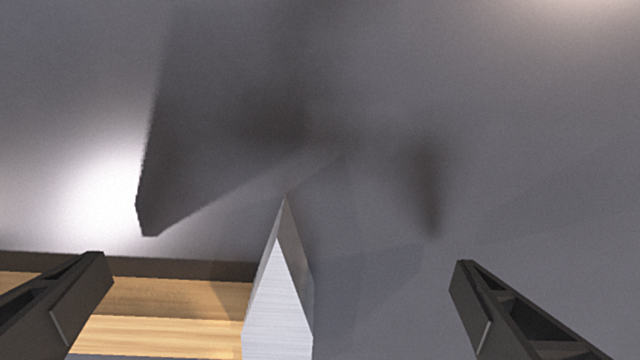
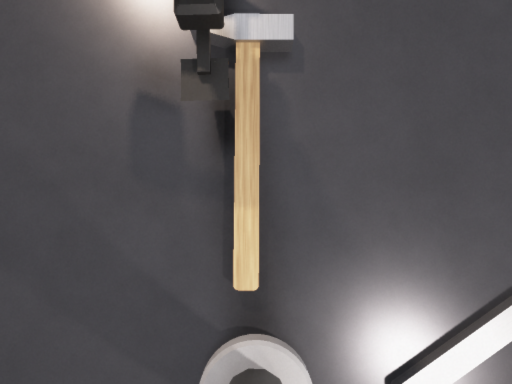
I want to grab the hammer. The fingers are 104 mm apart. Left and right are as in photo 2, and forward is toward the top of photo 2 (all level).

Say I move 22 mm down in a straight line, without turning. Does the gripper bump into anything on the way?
Yes.
